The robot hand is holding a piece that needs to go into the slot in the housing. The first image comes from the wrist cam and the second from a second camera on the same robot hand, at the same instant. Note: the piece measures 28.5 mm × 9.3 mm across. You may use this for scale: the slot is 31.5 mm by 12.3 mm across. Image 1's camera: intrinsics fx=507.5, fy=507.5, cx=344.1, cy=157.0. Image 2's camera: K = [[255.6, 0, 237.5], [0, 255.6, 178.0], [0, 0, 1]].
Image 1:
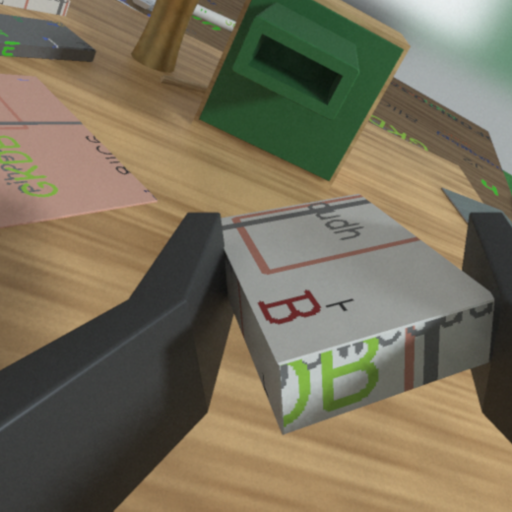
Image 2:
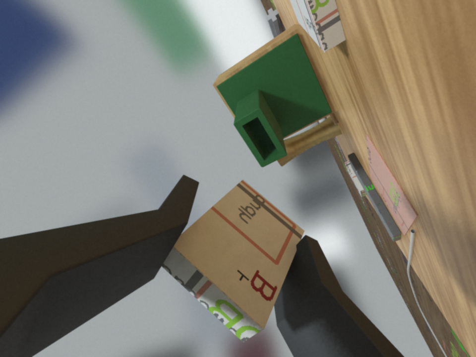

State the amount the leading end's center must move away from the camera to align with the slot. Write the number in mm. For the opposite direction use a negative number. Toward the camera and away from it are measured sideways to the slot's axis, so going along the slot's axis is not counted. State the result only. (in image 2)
11.9
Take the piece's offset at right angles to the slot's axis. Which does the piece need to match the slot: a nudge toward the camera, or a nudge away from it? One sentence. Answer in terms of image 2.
It needs a nudge away from the camera.
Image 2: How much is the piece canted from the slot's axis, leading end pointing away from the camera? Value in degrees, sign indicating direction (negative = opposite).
10
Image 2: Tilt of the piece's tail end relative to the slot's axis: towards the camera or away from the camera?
towards
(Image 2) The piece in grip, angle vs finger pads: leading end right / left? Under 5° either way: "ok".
right
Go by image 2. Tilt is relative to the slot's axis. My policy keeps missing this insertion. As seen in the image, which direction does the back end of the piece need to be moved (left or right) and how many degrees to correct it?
Right, 22 degrees
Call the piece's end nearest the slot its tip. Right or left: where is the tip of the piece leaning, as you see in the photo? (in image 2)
right
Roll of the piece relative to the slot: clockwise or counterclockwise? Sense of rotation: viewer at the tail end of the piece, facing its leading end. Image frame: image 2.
counterclockwise
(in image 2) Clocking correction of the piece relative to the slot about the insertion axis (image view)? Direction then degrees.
CW 28 deg
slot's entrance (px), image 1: (295, 70)
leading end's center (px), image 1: (290, 228)
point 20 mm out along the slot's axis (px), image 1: (290, 83)
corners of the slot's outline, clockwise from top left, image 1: (262, 33), (343, 75), (327, 105), (247, 65)
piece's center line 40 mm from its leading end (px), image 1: (394, 357)
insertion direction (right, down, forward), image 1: [0.00, -0.37, 0.93]
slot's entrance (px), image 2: (261, 139)
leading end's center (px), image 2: (266, 212)
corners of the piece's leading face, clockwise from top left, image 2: (243, 179), (304, 230), (289, 244), (231, 195)
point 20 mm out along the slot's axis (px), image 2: (261, 152)
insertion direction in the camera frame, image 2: [0.05, -0.53, 0.85]
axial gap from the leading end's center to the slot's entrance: 93.9 mm
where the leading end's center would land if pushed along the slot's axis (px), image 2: (260, 123)
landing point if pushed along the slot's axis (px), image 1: (315, 97)
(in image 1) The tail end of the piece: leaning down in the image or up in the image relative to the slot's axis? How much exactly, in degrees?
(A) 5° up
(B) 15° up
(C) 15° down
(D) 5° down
A
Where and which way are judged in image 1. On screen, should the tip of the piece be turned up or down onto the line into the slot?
up
